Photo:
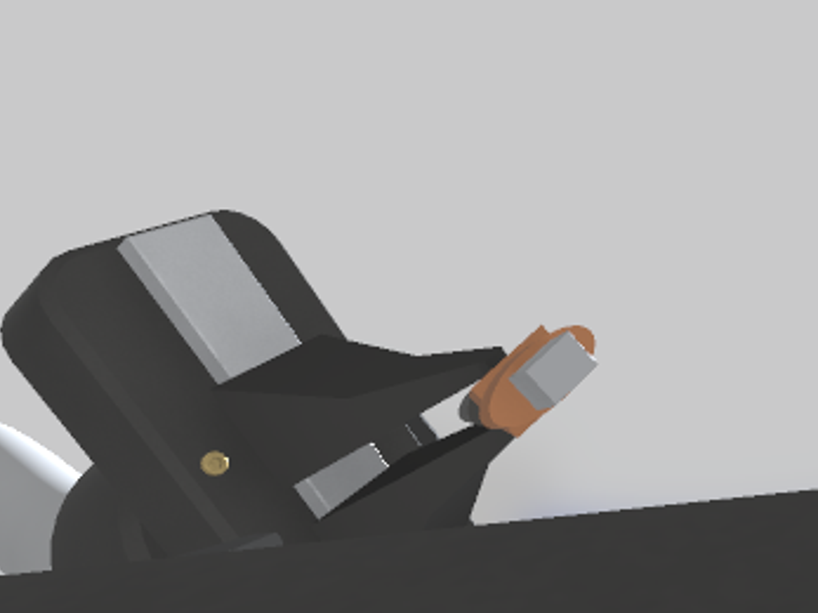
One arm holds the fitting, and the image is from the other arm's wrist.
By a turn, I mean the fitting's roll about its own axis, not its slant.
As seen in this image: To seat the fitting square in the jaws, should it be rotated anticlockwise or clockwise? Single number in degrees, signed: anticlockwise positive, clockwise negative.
-10

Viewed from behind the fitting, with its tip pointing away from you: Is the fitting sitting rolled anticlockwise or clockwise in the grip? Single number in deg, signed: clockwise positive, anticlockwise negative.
+10

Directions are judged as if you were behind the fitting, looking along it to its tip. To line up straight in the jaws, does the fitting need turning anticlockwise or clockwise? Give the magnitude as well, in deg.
10° anticlockwise
